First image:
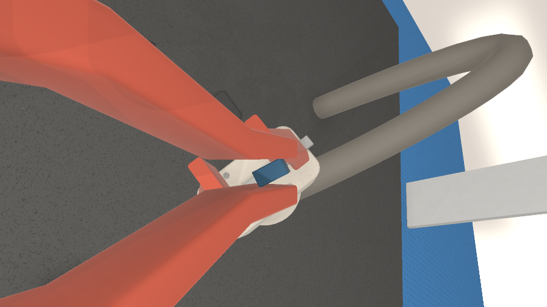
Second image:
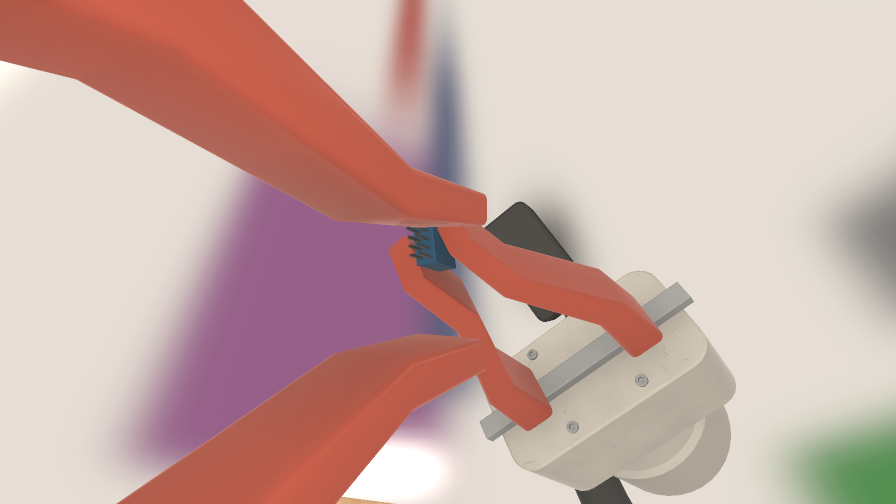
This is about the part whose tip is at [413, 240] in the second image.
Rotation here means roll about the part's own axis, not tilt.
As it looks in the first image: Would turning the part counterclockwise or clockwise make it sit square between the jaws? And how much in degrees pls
27.3° clockwise
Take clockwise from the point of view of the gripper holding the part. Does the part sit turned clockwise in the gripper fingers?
no
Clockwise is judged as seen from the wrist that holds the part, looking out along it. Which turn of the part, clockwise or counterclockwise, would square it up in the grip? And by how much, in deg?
27.3° clockwise
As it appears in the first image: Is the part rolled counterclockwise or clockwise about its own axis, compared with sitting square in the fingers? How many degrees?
27.3° counterclockwise
